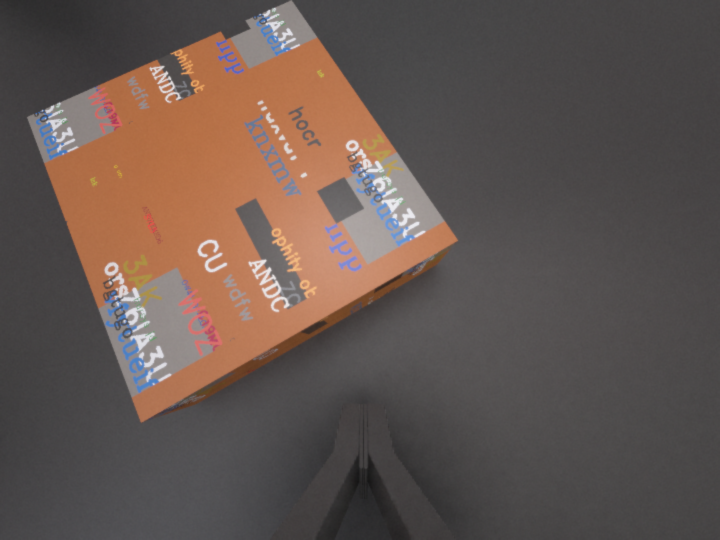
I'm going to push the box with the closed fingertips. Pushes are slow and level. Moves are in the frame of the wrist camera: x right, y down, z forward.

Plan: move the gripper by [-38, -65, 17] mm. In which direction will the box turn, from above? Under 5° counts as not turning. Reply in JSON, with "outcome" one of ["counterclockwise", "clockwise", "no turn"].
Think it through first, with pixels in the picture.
The push goes from [363, 418] to [274, 248].
In the picture, it goes mostly up.
The center of mass is at [245, 195].
The push's line passes through the center of mass.
Pushing up, through the center of mass, slides it with almost no turn.
Answer: {"outcome": "no turn"}

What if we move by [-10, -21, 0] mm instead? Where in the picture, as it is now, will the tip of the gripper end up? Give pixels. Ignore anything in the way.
[336, 362]

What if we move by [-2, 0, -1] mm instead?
[359, 420]

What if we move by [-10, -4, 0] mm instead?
[336, 407]

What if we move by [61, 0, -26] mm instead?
[573, 460]

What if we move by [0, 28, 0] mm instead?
[363, 494]
